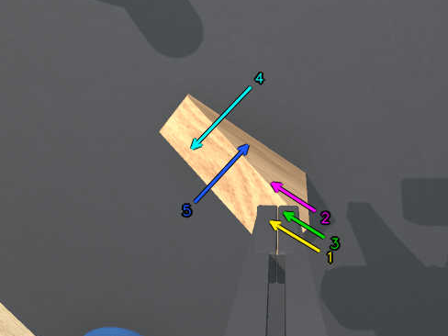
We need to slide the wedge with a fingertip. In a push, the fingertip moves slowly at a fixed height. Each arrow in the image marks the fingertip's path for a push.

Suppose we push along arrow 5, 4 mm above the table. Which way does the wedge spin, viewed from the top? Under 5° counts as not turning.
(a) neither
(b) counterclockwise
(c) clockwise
c
